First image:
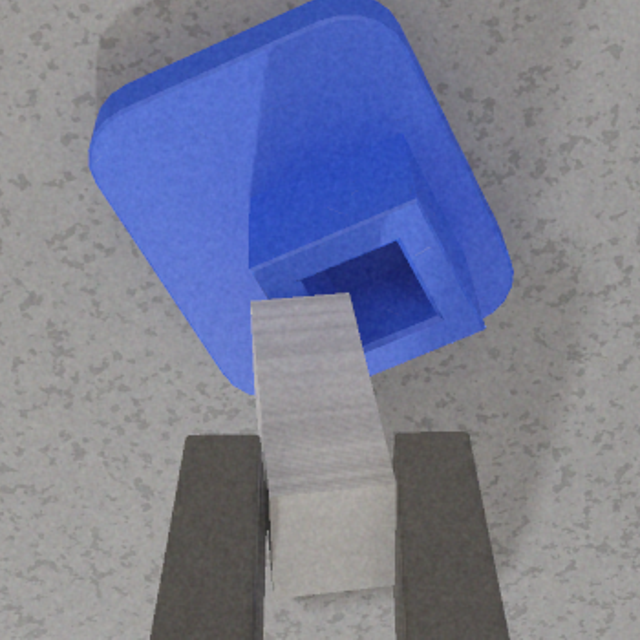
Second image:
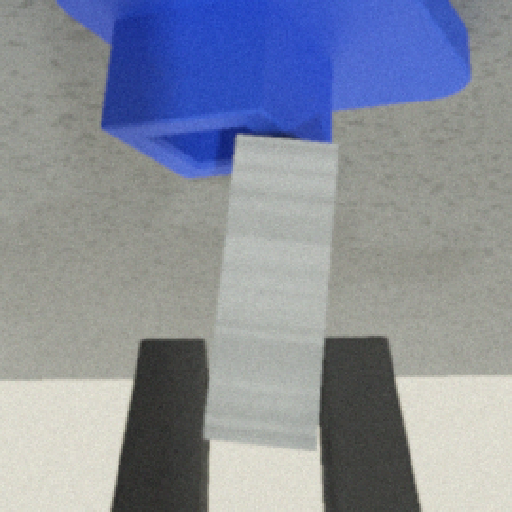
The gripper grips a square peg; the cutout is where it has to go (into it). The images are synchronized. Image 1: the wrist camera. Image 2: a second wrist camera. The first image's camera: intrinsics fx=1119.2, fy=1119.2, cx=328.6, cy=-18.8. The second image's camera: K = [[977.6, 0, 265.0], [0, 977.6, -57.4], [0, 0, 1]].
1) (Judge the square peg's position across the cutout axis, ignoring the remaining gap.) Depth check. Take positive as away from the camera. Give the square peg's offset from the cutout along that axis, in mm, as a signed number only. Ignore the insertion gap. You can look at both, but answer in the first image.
+4
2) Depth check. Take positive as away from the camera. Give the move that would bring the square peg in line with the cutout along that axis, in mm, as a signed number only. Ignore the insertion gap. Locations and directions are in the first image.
-4
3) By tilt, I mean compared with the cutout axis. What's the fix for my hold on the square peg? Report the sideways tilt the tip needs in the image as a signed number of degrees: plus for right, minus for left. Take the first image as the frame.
4°
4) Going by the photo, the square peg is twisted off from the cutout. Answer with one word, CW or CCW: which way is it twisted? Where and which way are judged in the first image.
CW
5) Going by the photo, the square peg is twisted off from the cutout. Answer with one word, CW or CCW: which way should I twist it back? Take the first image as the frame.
CCW
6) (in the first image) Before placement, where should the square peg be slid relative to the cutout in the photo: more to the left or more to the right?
It should be slid more to the right.
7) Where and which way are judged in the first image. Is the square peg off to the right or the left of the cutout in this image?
The left
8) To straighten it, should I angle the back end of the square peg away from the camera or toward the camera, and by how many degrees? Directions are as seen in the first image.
Away from the camera, 6 degrees
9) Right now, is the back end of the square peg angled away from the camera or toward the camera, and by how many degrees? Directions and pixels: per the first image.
Toward the camera, 6 degrees
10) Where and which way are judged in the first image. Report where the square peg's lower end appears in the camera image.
[301, 339]
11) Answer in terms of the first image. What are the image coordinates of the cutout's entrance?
[370, 301]
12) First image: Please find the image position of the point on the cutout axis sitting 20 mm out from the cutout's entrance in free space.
[387, 413]
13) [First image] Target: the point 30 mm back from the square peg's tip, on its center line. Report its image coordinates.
[328, 503]
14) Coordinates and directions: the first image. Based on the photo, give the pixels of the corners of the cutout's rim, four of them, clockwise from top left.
[300, 284], [397, 243], [438, 318], [344, 357]
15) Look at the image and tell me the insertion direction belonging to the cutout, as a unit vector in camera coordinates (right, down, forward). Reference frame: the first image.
[-0.06, -0.40, 0.91]
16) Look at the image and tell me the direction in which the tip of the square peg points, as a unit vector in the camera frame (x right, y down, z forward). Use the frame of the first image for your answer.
[-0.12, -0.29, 0.95]
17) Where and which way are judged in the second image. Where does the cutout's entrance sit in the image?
[219, 148]
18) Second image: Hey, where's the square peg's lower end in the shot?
[287, 149]
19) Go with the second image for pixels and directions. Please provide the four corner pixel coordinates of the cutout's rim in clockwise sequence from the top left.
[151, 138], [243, 127], [285, 159], [199, 167]
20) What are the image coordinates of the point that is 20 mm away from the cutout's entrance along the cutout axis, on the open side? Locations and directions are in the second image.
[209, 297]
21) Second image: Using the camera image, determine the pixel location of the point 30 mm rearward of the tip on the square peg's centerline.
[264, 392]
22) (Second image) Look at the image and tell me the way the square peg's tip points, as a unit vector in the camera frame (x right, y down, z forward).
[0.10, -0.91, 0.39]
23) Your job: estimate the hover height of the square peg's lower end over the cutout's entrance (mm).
1 mm
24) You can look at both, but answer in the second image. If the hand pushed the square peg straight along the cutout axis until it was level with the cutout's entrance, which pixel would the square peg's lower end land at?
[287, 140]
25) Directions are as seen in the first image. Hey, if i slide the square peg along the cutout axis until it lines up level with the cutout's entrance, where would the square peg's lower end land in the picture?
[300, 333]
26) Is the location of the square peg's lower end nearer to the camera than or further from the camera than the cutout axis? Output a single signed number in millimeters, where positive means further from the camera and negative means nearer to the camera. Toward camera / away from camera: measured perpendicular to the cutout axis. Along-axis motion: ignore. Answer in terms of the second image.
-5
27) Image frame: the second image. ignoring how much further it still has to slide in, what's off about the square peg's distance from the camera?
it's too close
